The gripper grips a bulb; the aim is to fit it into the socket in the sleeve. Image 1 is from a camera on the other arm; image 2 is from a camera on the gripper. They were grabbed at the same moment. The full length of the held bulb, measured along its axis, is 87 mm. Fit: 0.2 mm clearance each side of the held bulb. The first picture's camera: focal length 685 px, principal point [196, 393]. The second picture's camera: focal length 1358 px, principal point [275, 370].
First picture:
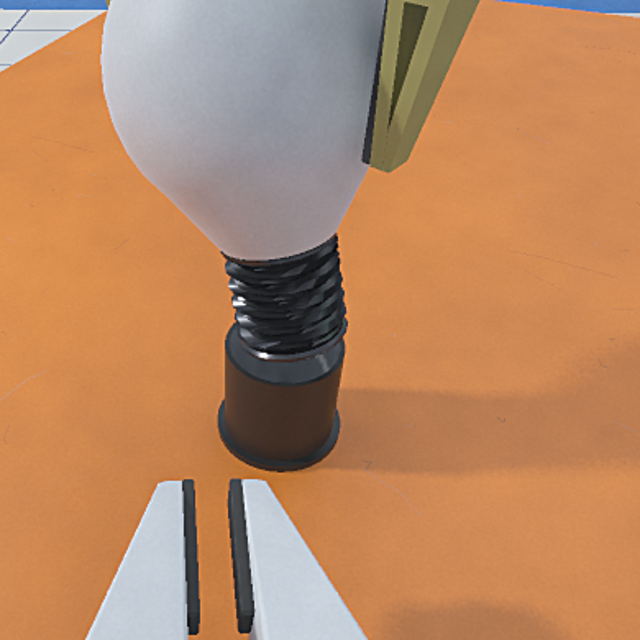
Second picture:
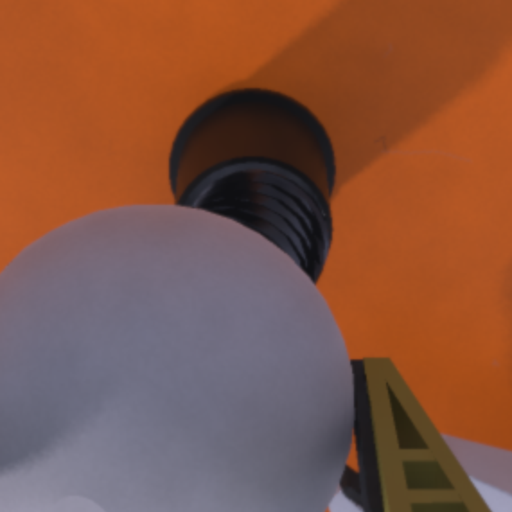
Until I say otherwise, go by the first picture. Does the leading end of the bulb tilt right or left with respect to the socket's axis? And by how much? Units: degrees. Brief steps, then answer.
Leading end at [293, 334]
50 mm back along its center line: [259, 118]
If it were straight, that would be at [312, 131]
The difference has a component of 54.8 px left
At about 5.28 px/mm, that's 54.8 / 5.28 = 10.4 mm
Its tail end leans asin(10.4 / 50) = 12° that way, so its leading end points right
=> Right, 12°

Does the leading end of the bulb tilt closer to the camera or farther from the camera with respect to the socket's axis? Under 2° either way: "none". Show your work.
If it were straight, the bulb would be seen about 49° from end-on
It's seen about 59° from end-on
Its tail end leans 59 - 49 = 10° farther from the camera, so its leading end points closer to the camera
=> Closer
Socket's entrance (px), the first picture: [284, 344]
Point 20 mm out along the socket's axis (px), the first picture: [290, 276]
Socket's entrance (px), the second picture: [252, 231]
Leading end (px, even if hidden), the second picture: [261, 234]
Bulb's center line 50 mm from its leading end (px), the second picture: [174, 373]
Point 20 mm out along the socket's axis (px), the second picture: [252, 282]
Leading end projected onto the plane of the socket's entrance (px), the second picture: [261, 226]
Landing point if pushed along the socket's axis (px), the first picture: [292, 345]

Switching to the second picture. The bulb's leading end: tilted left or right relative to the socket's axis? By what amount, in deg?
Right, 15°

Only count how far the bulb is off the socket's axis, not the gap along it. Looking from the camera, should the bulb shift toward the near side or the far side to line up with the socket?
Far side

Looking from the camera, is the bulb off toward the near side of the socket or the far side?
Near side
